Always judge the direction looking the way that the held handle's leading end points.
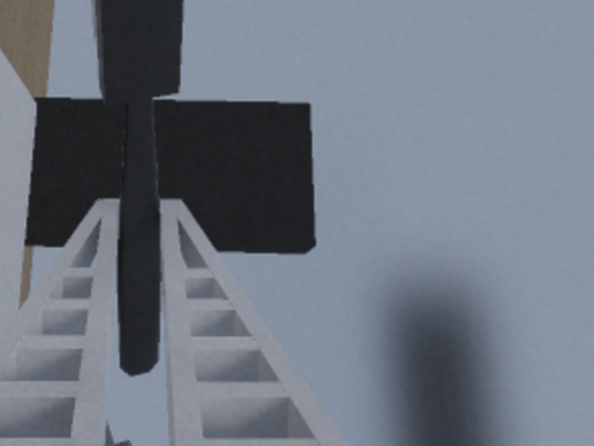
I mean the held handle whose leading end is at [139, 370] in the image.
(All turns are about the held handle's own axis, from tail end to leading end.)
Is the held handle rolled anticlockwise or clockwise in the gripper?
Anticlockwise
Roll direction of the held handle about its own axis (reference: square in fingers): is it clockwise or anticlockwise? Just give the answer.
Anticlockwise
